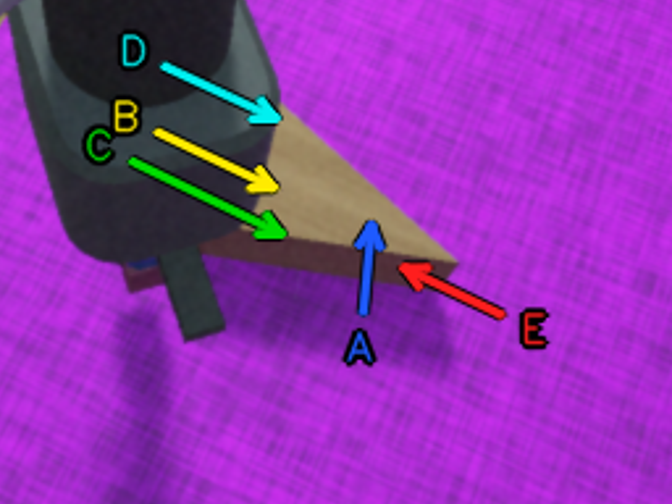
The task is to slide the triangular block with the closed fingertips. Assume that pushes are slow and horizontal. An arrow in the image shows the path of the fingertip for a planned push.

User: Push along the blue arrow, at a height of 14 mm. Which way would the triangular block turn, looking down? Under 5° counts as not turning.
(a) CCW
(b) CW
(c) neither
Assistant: a
